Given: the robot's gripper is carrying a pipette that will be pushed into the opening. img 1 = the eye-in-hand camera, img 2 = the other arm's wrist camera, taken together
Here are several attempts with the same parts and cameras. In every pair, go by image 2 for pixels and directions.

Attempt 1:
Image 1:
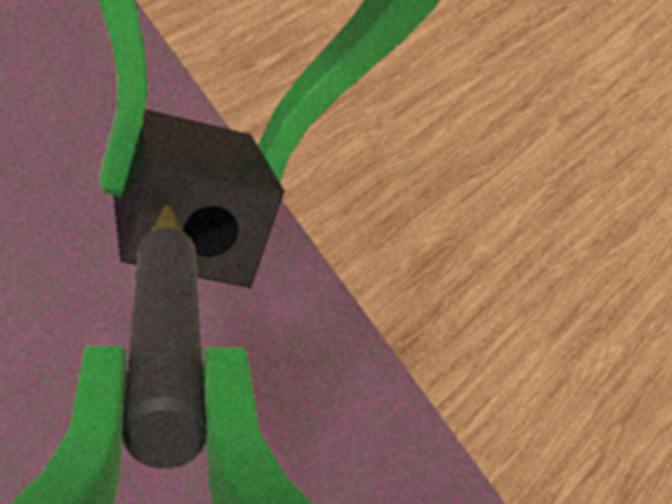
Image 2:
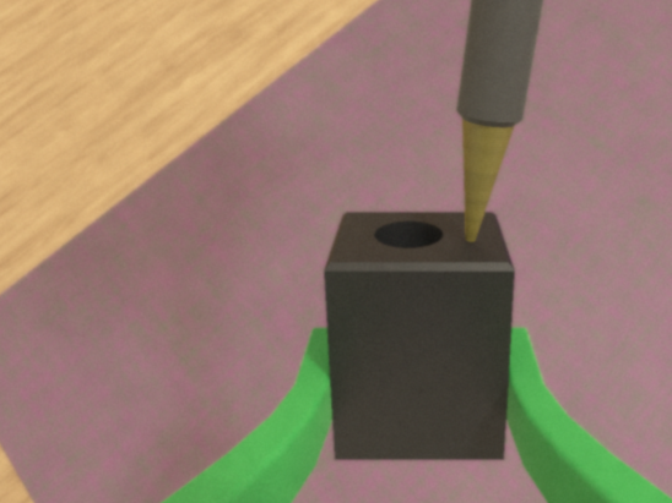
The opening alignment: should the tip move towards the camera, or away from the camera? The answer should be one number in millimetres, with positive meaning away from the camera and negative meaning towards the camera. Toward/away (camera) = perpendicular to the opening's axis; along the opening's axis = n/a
2.5
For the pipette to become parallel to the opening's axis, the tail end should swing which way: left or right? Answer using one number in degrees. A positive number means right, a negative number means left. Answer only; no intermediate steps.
-6
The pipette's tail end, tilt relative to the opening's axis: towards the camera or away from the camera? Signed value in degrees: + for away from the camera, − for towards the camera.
0
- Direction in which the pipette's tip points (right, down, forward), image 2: [-0.11, 0.94, 0.32]
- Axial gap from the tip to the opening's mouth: 0.2 mm

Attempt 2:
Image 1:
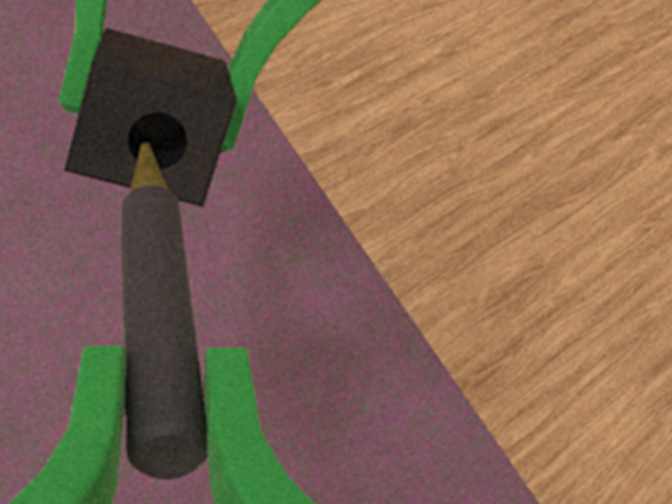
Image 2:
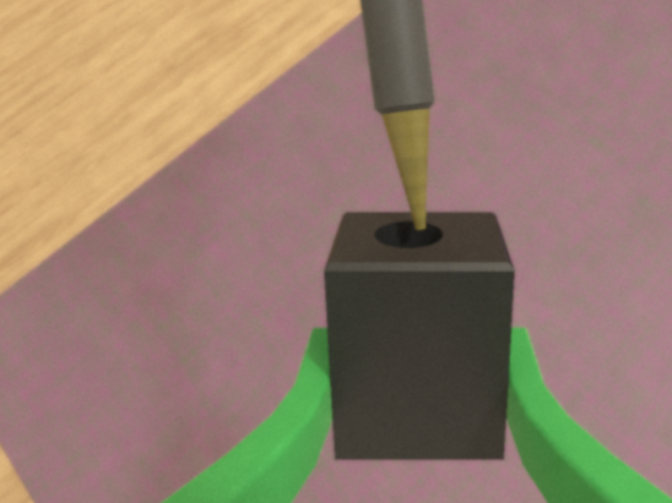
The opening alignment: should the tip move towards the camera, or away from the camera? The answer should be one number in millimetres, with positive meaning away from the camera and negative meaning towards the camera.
-1.6
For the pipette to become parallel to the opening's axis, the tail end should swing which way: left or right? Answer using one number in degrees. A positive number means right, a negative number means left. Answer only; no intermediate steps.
7
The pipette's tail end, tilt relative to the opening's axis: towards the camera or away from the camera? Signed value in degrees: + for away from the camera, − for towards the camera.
12
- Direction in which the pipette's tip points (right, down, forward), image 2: [0.13, 0.99, 0.11]
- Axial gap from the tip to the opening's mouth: 0.3 mm

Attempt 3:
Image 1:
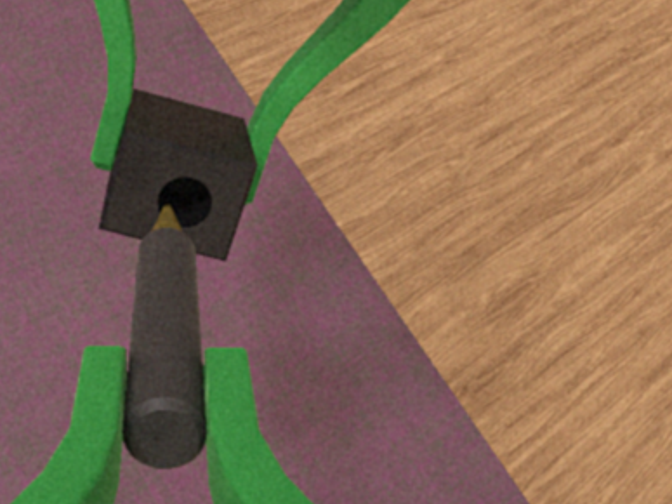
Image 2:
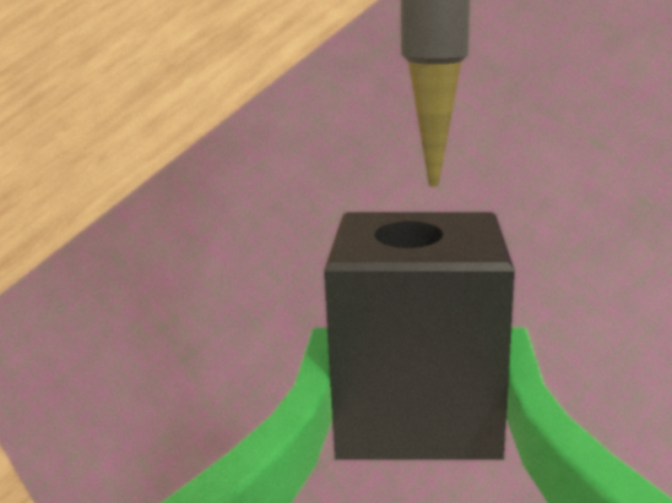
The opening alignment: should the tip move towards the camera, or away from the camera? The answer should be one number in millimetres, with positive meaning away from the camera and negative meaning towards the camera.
1.0
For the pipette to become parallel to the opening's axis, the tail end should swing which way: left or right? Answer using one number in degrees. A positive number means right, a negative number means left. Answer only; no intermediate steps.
0
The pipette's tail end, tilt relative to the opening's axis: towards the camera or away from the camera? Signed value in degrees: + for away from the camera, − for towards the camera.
0
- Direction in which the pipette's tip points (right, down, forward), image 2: [0.00, 0.95, 0.32]
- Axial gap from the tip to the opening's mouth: 8.7 mm

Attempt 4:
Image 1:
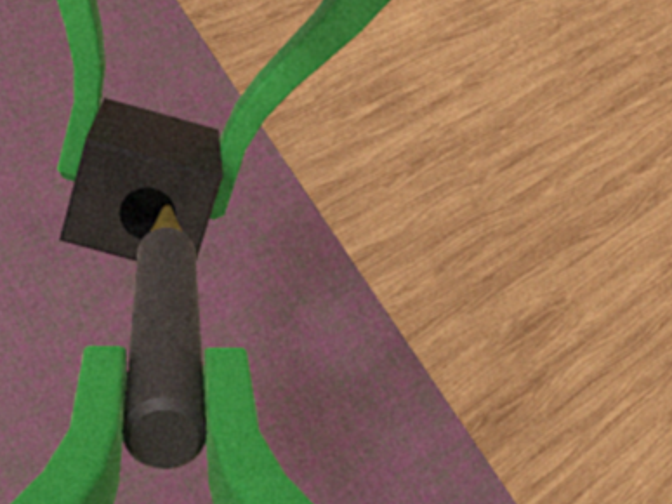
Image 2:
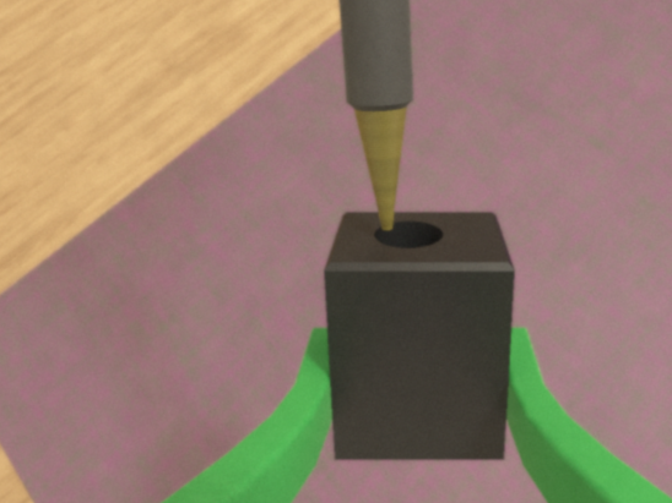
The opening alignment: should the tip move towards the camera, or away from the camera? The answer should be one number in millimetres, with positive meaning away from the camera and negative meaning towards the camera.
2.8
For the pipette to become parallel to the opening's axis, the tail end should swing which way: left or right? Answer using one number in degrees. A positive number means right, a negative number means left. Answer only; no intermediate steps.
2
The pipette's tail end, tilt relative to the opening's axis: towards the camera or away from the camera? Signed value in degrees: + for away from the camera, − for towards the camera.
1
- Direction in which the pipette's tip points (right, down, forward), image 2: [0.04, 0.95, 0.30]
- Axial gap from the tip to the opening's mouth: 2.2 mm

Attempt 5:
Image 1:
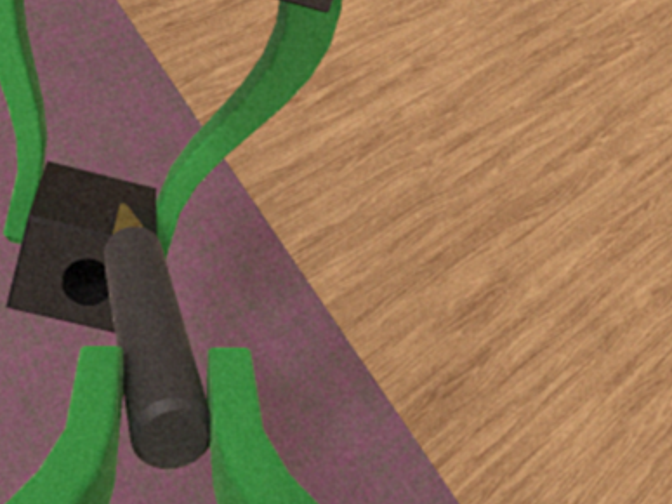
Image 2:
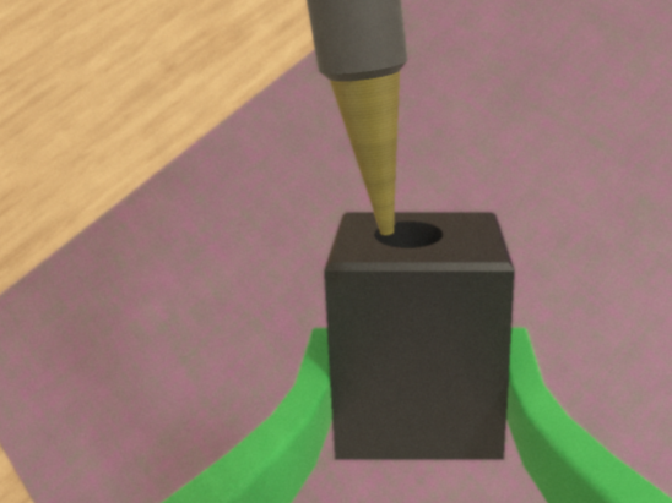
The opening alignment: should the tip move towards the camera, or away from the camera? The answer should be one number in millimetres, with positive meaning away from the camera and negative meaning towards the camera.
22.7
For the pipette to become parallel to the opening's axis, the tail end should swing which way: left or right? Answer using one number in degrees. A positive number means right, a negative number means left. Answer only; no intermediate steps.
6
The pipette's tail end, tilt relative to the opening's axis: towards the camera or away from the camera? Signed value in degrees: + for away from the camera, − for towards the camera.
-1
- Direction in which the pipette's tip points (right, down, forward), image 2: [0.11, 0.94, 0.34]
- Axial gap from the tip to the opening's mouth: 10.1 mm
